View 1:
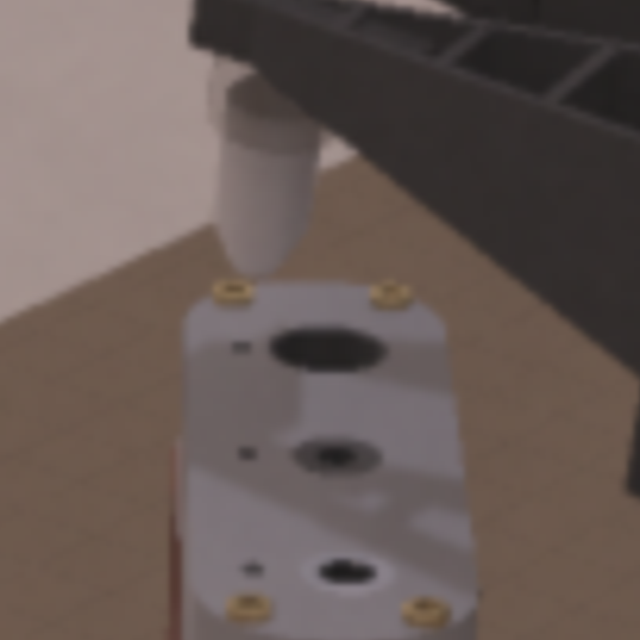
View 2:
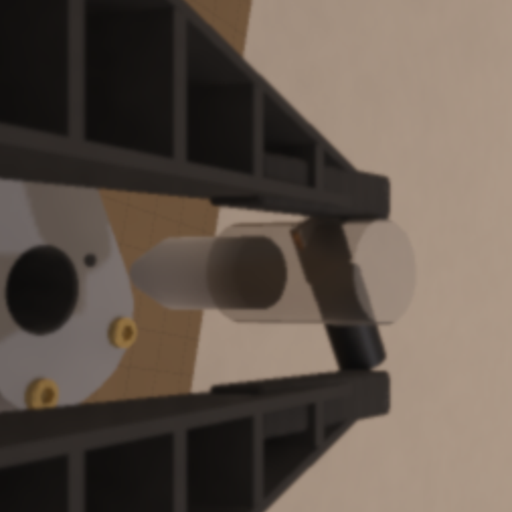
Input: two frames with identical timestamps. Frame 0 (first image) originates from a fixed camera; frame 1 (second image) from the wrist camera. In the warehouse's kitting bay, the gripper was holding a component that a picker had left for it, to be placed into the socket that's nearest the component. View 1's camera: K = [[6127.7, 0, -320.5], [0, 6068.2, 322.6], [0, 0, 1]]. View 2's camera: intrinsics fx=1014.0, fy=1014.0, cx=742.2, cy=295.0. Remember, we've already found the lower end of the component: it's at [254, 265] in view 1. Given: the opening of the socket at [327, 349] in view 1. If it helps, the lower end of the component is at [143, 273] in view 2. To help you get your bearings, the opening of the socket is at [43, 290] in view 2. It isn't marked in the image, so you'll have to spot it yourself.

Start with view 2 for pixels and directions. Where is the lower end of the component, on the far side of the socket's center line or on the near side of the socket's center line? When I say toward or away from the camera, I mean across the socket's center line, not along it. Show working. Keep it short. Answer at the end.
View 2: tip at [143, 273], socket at [43, 290]
View 1: tip at [254, 265], socket at [327, 349]
Let g be the gap along the axis, d the offset away from view 2's camera, and s the offset downward in view 2
s ≈ -3.2 mm
In view 2 it looks 11.8 mm out along the axis: 0.75 g + 0.66 d + 0.01 s = 11.8
In view 1 it looks -8.2 mm across the axis (right is positive): -0.88 d + 0.47 s = -8.2
Solving: g = 9.1 mm, d = 7.6 mm
Answer: Far side
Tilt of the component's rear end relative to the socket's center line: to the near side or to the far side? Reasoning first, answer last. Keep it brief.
If it were straight, the component would be seen about 52° from end-on
It's seen about 45° from end-on
Its rear end leans 52 - 45 = 7° to the near side, so its tip points to the far side
Answer: Near side
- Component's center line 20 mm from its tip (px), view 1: [276, 101]
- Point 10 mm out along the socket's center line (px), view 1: [331, 263]
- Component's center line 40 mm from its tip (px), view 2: [382, 272]
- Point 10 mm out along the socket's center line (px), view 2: [108, 294]
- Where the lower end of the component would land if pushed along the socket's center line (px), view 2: [86, 270]
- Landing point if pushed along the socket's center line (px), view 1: [251, 343]
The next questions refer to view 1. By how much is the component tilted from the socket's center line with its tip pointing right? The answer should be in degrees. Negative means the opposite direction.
-5
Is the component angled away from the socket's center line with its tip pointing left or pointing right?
Left
